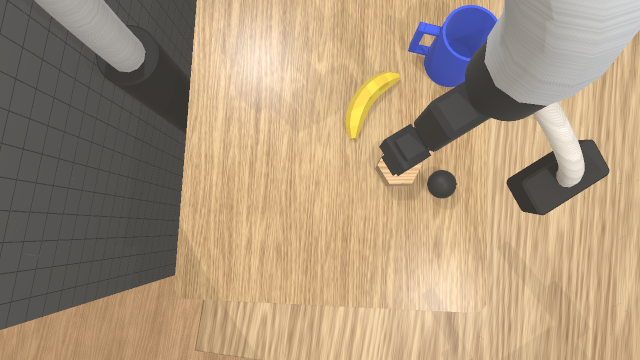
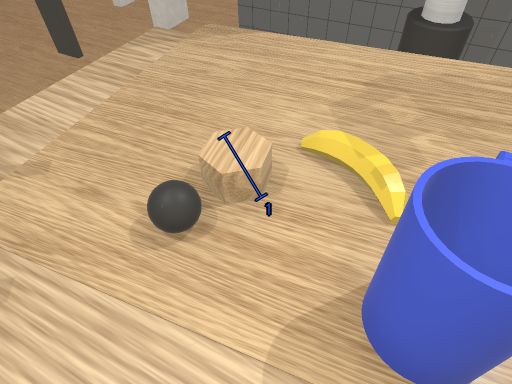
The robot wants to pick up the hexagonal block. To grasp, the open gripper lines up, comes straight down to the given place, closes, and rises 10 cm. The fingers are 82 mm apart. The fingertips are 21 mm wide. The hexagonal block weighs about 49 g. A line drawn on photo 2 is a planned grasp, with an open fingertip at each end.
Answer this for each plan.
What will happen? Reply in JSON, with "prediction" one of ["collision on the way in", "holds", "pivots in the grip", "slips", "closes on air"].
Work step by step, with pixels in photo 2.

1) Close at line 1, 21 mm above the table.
Open fingertips: [224, 135] and [261, 197]
Way in: clear.
The fingers overlap it by 13 mm from their tips.
Width at the pads: 56 mm
Once gripped, the pads press on it about 5° from head-on.
Weight: about 49 g
Center of mass: [236, 164], 2 mm horizontally from the middle of where it's gripped
The pads can hold that.
Answer: {"prediction": "holds"}
